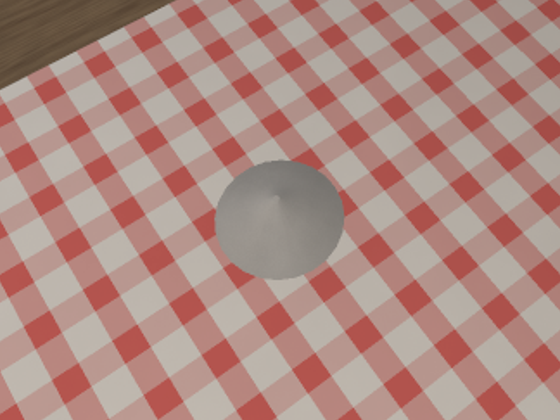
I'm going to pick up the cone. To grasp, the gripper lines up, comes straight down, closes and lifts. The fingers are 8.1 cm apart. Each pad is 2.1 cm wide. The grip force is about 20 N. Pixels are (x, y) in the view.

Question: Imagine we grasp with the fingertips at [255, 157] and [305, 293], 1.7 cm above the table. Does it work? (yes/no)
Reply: no
